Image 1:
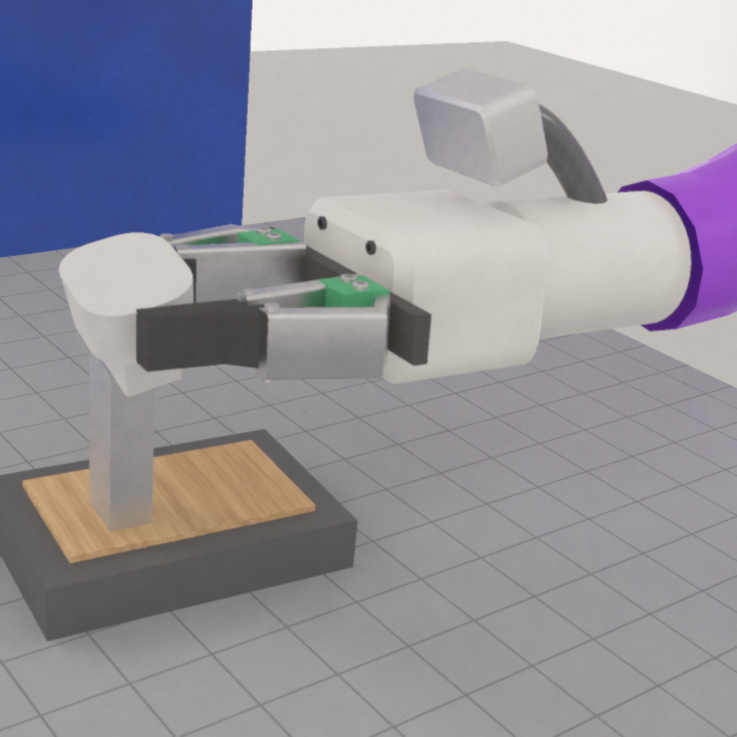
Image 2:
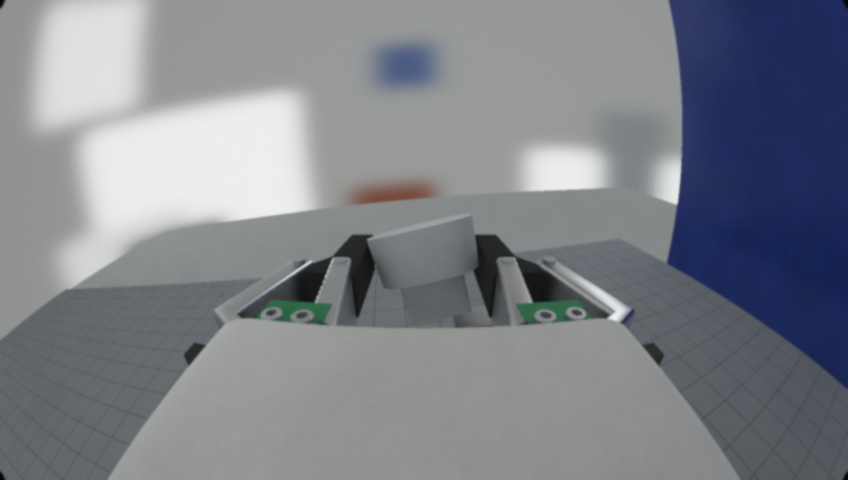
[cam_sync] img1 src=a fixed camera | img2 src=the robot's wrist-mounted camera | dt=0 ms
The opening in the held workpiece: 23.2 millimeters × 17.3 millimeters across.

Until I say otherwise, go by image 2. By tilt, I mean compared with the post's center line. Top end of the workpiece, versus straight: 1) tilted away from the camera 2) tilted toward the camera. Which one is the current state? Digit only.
1
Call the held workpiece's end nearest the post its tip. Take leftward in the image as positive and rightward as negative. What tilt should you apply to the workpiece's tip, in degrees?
11.3°
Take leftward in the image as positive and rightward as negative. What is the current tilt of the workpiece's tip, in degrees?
-11.3°
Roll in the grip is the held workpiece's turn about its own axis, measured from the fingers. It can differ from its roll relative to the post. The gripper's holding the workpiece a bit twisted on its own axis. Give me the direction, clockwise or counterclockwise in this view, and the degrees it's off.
Clockwise, 2.0°
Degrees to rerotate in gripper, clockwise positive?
-2.0°
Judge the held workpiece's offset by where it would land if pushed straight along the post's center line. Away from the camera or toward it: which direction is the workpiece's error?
Toward the camera.
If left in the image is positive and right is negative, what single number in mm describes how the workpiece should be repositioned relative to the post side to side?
-16.7 mm
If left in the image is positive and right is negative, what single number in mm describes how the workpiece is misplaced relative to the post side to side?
+16.7 mm
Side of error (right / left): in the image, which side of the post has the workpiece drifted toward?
Left
